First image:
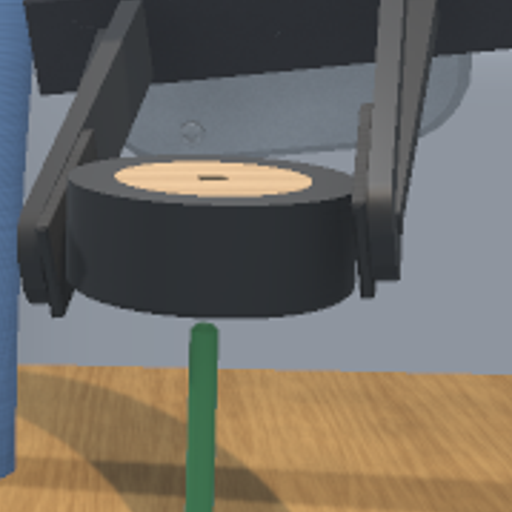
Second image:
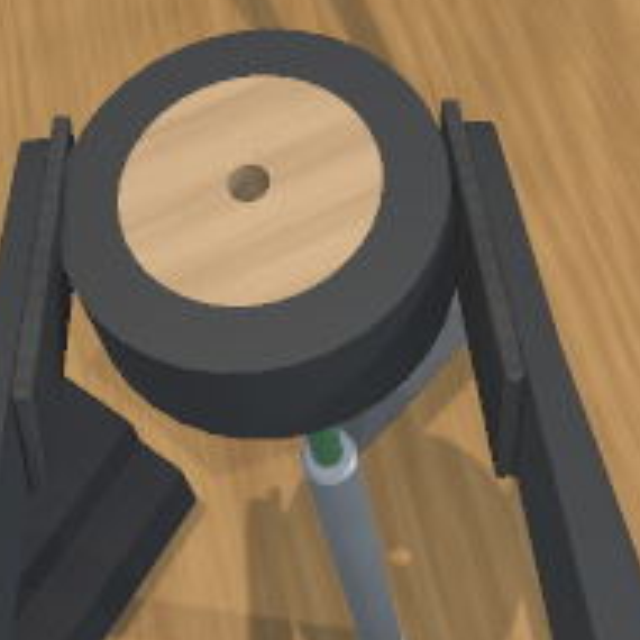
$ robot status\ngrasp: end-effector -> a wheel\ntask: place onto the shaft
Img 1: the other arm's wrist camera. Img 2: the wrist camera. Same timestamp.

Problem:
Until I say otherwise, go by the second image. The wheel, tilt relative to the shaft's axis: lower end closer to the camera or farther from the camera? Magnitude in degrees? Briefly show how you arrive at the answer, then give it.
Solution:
Lower end at [271, 260]
10 mm back along its center line: [256, 209]
If it were straight, that would be at [258, 214]
The difference has a component of 5.7 px farther from the camera
At about 8.78 px/mm, that's 5.7 / 8.78 = 0.6 mm
Its top leans asin(0.6 / 10) = 3° that way, so its lower end points closer to the camera
Answer: 3° closer

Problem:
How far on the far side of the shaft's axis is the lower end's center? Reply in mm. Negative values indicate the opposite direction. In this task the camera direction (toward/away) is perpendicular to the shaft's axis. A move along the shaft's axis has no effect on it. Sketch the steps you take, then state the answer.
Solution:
The second image: lower end at [271, 260], shaft at [291, 326]
The first image: lower end at [208, 284], shaft at [204, 323]
Let g be the gap along the axis, d the offset away from the second image's camera, and s the offset to the right in the second image
s ≈ -0.1 mm
In the second image it looks 7.0 mm out along the axis: 0.42 g + 0.91 d = 7.0
In the first image it looks 5.5 mm out along the axis: 0.98 g - 0.19 d - 0.01 s = 5.5
Solving: g = 6.5 mm, d = 4.7 mm
Answer: 4.7

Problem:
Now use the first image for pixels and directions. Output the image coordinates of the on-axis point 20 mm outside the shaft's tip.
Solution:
[208, 182]

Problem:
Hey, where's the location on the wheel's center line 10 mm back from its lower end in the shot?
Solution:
[211, 213]

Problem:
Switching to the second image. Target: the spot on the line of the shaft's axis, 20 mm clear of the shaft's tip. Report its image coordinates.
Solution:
[266, 238]

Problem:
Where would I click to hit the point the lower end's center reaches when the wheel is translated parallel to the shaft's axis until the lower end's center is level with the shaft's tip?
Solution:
[279, 287]

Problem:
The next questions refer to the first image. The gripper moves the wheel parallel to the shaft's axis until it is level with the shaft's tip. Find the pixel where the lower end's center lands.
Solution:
[207, 330]
